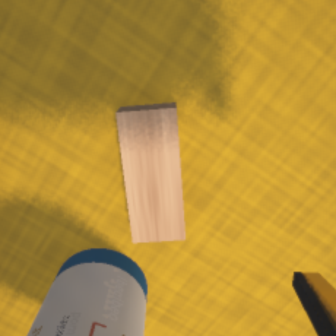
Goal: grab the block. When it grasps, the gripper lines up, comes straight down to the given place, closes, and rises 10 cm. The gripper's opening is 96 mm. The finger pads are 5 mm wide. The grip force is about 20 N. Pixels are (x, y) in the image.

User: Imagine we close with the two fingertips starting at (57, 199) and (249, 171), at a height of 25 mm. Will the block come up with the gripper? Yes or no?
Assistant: No
